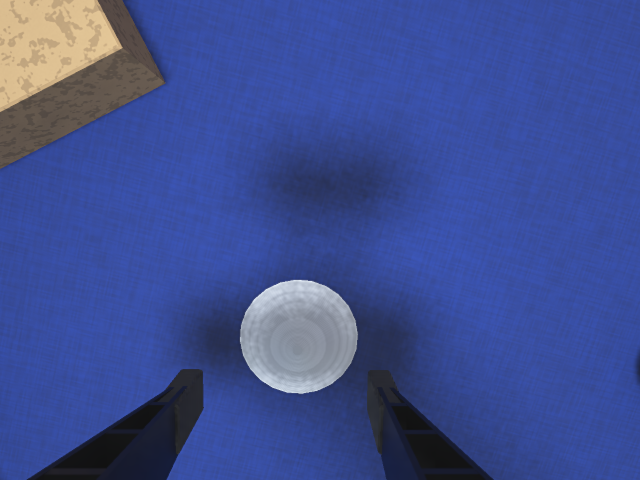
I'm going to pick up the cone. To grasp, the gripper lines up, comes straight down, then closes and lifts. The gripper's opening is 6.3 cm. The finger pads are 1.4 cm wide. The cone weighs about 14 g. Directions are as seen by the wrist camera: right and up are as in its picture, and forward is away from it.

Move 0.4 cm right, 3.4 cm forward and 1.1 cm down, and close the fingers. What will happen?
It slips out as the fingers close.
